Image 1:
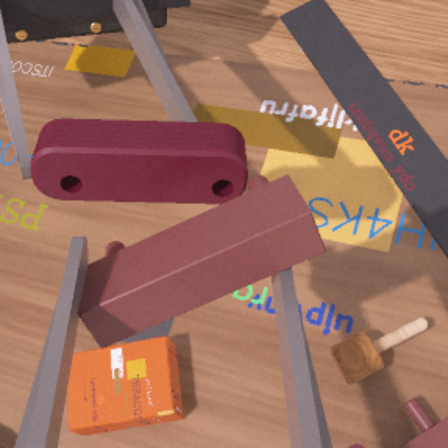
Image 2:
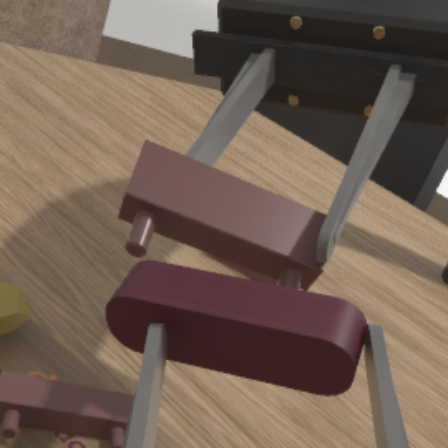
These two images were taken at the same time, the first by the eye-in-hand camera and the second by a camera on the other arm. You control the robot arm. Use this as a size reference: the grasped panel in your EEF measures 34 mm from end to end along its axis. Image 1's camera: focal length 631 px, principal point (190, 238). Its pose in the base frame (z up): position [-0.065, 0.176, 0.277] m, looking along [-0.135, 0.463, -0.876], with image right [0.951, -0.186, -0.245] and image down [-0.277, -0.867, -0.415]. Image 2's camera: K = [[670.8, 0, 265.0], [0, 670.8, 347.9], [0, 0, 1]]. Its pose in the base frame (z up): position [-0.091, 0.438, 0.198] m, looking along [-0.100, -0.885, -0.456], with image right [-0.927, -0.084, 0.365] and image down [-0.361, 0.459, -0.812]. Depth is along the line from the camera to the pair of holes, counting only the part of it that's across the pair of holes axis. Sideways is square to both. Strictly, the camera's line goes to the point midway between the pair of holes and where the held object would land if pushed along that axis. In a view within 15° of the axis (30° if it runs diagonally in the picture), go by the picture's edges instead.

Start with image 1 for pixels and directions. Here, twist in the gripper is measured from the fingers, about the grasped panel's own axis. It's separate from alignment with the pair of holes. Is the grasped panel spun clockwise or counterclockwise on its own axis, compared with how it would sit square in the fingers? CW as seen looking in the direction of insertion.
Counterclockwise
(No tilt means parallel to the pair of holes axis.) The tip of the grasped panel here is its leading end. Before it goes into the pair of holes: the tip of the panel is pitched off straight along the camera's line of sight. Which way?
Away from the lens
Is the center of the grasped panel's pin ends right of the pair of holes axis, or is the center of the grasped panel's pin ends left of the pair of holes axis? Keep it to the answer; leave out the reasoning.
Right
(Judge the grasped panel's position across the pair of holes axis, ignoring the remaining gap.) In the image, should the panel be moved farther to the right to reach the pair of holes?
No
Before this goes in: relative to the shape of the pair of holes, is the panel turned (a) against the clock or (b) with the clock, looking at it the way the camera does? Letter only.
a
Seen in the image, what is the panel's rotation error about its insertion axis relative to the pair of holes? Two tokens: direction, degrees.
anticlockwise 25
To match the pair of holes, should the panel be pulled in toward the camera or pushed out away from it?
Pulled in
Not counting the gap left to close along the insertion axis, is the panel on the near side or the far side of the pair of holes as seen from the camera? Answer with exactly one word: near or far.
far
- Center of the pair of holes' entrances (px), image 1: (147, 186)
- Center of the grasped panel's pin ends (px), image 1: (186, 217)
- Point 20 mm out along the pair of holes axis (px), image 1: (143, 231)
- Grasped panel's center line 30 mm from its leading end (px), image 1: (199, 274)
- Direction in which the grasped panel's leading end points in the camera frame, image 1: [-0.12, -0.49, 0.86]
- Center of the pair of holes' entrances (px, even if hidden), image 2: (238, 310)
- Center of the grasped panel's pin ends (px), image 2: (212, 280)
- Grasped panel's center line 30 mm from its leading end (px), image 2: (233, 201)
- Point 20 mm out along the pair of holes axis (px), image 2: (261, 264)
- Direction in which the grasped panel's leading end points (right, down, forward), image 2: [-0.18, 0.85, -0.50]
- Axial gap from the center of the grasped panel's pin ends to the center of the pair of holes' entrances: 11 mm
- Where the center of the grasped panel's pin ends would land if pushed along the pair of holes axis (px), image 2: (197, 306)
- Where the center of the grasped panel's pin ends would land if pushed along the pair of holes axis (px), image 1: (186, 192)
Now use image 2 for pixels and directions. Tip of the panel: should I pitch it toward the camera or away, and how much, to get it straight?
Toward, 10°
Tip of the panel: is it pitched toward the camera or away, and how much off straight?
Away, 10°
